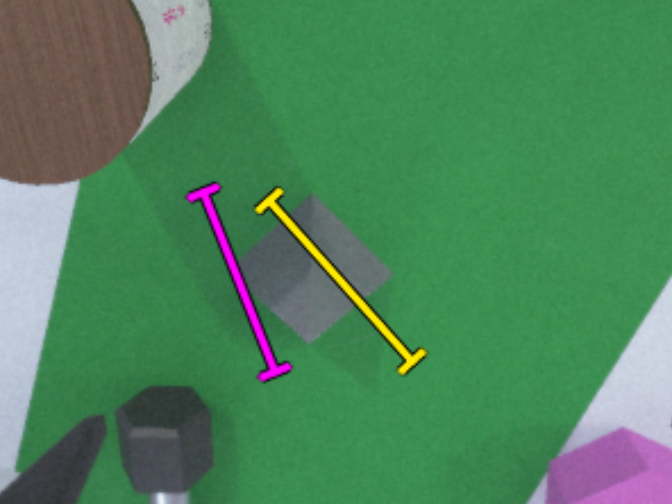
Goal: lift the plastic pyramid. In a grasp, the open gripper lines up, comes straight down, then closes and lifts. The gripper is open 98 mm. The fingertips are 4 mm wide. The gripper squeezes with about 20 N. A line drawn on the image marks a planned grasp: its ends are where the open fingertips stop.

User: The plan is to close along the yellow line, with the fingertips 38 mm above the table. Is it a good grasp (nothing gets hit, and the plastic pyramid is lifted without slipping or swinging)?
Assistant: No.
